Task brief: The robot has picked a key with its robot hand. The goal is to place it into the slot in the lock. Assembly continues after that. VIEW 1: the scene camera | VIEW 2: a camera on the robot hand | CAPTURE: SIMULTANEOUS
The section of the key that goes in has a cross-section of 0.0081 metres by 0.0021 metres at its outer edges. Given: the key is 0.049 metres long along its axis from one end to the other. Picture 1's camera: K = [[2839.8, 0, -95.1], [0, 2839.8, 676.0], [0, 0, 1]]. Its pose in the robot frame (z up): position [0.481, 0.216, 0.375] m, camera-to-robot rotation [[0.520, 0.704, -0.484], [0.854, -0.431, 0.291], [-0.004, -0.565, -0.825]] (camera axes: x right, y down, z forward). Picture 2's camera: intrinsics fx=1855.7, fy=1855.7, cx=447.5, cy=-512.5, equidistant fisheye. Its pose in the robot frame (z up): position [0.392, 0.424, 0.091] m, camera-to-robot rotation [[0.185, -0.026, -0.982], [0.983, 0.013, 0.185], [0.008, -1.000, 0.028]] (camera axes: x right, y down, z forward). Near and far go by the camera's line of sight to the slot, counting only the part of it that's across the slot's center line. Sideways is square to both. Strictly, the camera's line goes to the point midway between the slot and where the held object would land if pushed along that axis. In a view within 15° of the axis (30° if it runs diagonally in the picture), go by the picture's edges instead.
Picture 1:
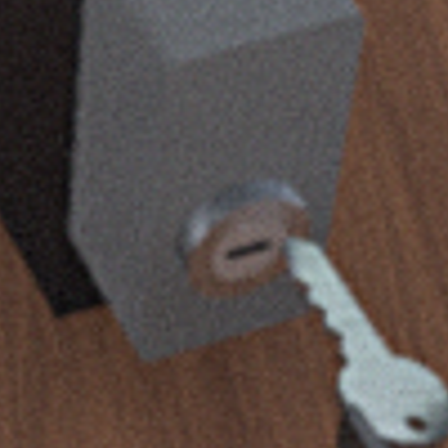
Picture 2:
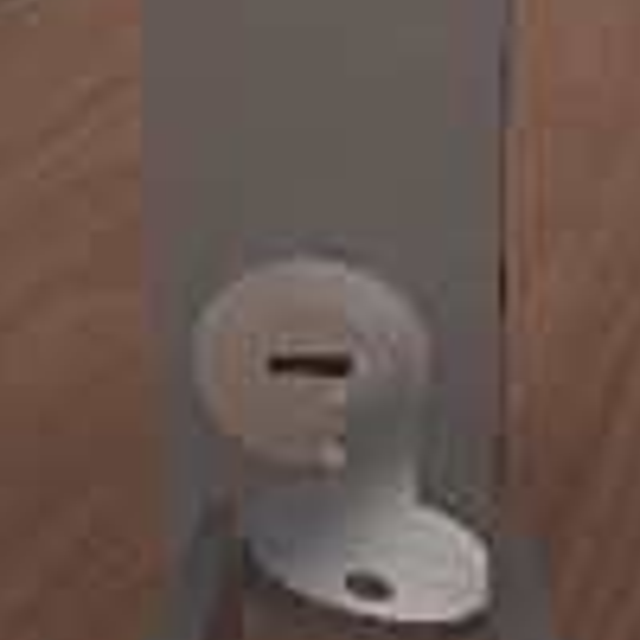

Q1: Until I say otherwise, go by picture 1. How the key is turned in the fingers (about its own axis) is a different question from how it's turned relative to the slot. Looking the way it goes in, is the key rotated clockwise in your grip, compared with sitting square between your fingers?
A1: Yes
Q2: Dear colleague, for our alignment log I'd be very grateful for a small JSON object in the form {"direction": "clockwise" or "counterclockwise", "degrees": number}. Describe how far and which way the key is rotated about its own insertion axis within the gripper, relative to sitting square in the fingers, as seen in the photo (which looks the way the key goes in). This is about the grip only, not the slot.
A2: {"direction": "clockwise", "degrees": 15}
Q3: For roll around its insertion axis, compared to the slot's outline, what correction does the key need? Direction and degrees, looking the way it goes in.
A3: Counterclockwise 15°
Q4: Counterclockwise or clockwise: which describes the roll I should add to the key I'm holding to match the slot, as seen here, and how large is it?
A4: Counterclockwise, 15°.
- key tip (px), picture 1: (288, 242)
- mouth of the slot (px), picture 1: (248, 249)
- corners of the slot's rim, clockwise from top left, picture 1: (227, 251), (271, 238), (270, 247), (226, 260)
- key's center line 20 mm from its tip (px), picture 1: (341, 322)
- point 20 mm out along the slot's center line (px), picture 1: (298, 330)
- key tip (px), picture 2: (370, 360)
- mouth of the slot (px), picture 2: (310, 365)
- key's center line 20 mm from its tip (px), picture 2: (368, 452)
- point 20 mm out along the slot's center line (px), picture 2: (296, 457)
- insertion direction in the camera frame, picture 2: [-0.01, 0.03, 1.00]
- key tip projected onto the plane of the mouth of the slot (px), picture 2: (371, 348)
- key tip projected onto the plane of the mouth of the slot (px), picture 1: (281, 232)
